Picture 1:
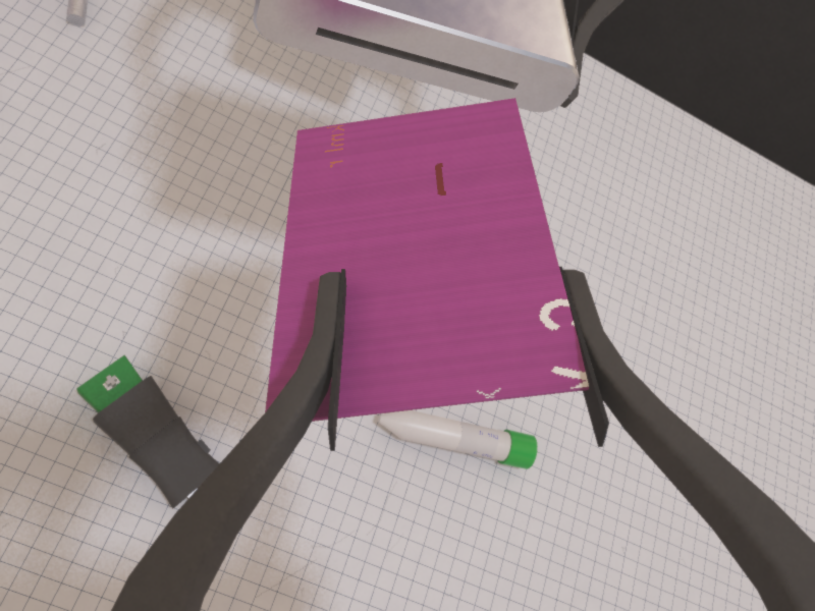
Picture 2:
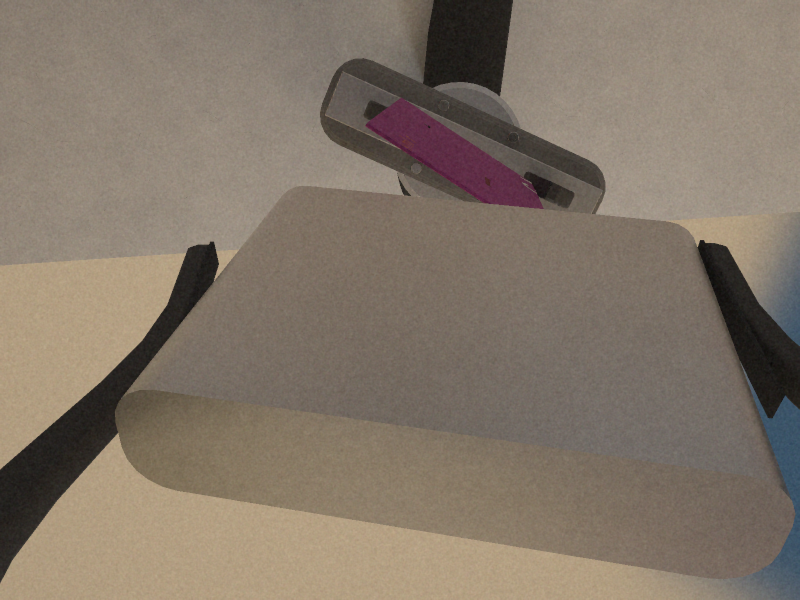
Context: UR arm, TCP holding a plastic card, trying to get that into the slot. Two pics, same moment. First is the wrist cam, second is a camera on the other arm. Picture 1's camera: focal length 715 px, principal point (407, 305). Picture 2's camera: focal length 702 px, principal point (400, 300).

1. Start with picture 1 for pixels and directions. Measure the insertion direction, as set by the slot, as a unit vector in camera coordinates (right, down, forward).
[-0.03, -0.87, 0.49]

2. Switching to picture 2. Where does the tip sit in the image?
(465, 188)

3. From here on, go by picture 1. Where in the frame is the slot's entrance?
(421, 60)

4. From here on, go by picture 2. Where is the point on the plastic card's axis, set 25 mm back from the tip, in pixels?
(465, 171)

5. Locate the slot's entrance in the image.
(476, 234)

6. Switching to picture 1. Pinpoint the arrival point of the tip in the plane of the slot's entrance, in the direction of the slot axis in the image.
(403, 61)

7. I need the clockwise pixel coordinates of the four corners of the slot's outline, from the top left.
(318, 27), (518, 83), (514, 89), (315, 34)

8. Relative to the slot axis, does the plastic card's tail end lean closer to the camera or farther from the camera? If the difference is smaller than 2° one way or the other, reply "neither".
closer

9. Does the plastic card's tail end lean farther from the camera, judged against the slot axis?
no

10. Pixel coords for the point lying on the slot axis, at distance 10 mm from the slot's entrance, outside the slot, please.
(423, 88)

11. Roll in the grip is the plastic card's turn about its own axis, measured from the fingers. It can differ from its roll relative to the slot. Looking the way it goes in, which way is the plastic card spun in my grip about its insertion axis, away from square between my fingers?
Counterclockwise

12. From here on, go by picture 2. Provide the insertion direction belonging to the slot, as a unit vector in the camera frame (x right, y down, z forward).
[-0.18, 0.53, -0.83]

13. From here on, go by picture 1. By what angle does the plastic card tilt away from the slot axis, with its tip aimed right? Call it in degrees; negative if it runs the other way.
-1

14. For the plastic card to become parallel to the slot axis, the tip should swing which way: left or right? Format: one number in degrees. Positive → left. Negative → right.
-1

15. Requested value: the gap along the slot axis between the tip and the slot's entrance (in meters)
0.0188

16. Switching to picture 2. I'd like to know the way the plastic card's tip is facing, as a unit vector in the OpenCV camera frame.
[-0.09, 0.34, -0.94]

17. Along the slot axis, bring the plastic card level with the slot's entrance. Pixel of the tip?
(456, 224)

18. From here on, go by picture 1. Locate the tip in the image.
(405, 115)

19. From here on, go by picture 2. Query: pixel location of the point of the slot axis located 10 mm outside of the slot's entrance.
(480, 214)

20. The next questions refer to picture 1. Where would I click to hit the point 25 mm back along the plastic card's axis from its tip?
(409, 178)

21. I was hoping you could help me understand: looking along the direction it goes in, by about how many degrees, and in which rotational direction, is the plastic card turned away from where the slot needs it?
29° counterclockwise

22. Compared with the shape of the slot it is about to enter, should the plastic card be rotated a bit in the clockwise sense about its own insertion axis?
Yes

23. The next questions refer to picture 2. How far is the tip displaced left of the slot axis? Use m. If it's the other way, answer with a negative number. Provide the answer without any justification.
0.0046

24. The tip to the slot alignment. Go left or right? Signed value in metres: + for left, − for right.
-0.0046

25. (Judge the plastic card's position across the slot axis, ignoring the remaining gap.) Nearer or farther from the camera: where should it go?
farther
